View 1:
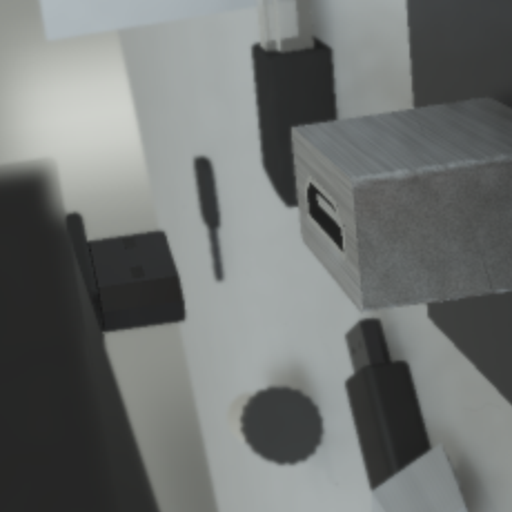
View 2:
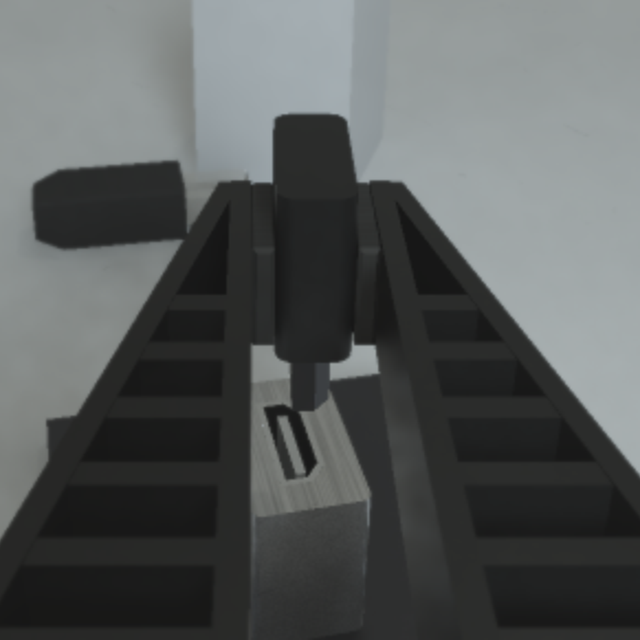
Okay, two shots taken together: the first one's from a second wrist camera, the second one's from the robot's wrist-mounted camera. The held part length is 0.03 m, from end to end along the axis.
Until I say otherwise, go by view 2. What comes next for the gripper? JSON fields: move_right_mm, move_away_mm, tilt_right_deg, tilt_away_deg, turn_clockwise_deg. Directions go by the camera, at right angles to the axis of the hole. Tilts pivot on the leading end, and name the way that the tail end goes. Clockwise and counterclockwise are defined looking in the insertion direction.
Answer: {"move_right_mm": -2.0, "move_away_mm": 9.3, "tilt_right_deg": 0, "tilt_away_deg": 0, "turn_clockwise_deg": -12}
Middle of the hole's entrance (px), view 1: (324, 213)
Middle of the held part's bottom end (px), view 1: (173, 268)
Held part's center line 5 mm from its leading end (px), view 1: (129, 275)
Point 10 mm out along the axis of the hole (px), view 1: (239, 225)
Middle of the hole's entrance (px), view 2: (291, 439)
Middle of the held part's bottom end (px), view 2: (308, 373)
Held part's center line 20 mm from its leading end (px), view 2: (311, 234)
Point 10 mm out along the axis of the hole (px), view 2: (292, 382)
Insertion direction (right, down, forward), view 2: [0.00, 0.90, 0.44]
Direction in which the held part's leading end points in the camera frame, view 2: [0.00, 0.90, 0.44]
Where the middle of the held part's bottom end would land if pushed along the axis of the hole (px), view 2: (304, 491)
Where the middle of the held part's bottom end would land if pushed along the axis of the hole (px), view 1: (348, 243)
